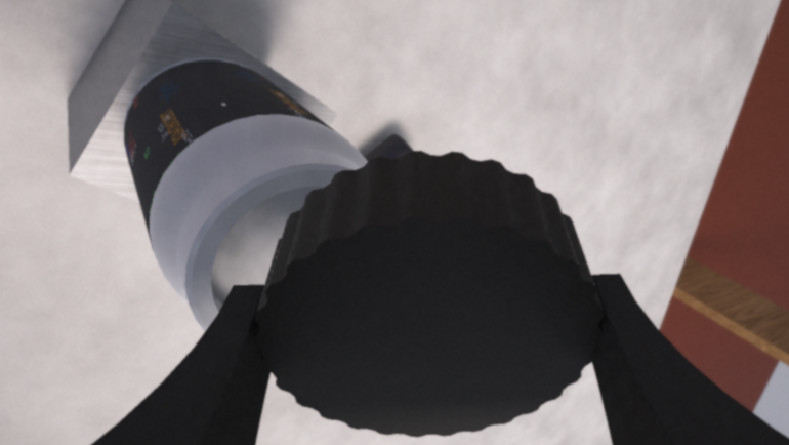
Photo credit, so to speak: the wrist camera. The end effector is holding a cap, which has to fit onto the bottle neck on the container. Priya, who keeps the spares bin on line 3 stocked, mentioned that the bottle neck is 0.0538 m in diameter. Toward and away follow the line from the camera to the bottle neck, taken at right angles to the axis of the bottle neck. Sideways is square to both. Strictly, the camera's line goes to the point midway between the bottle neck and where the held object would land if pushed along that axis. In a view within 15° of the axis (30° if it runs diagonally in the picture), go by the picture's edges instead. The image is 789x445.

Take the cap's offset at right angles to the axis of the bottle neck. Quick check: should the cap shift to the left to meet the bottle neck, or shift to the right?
It should shift to the left.
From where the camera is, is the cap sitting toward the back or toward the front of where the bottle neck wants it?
front
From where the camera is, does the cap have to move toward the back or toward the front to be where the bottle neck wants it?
back
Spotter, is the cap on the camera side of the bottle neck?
Yes
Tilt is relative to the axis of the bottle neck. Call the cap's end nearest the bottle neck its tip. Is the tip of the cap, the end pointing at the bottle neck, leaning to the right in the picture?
Yes
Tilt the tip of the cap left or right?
Left
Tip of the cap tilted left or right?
Right
